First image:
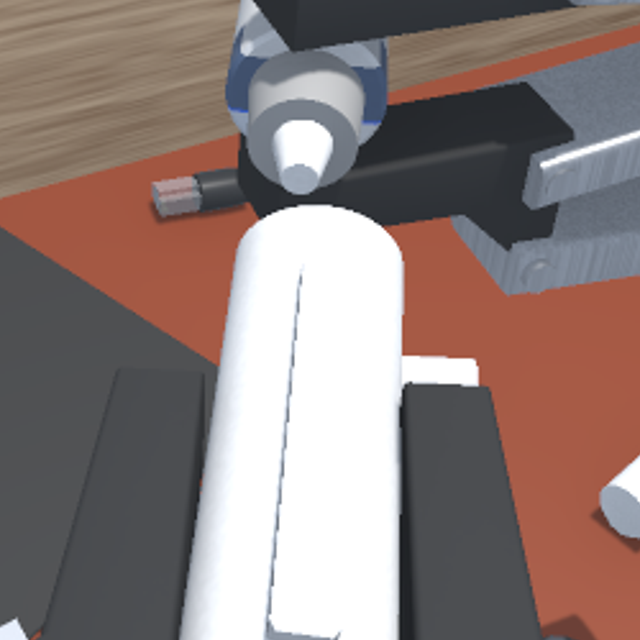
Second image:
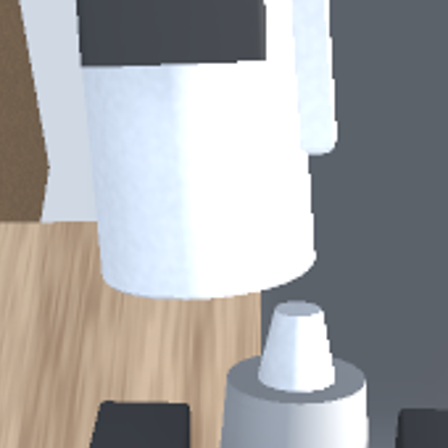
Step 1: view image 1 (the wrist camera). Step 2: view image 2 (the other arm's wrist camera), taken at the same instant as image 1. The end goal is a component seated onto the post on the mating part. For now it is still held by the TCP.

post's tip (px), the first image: [299, 179]
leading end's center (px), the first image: [319, 264]
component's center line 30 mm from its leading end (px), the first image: [298, 523]
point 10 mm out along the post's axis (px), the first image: [294, 242]
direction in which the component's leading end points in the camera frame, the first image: [0.04, -0.62, 0.79]
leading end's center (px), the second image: [209, 268]
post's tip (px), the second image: [298, 309]
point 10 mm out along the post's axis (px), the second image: [302, 192]
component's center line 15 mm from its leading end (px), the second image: [193, 84]
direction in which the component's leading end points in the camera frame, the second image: [0.07, 0.98, 0.18]
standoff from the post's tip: 4 mm
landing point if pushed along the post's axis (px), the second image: [208, 318]
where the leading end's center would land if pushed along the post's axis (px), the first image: [320, 238]

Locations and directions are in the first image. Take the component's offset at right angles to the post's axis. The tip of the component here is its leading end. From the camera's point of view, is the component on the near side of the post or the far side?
The far side.

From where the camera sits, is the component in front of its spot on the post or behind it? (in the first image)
behind

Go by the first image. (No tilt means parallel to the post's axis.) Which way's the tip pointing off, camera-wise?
Toward the camera.

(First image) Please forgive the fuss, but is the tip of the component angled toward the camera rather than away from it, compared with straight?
Yes

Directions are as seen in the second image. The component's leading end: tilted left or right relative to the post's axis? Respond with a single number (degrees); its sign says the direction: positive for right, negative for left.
6

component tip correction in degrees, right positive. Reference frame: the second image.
-6
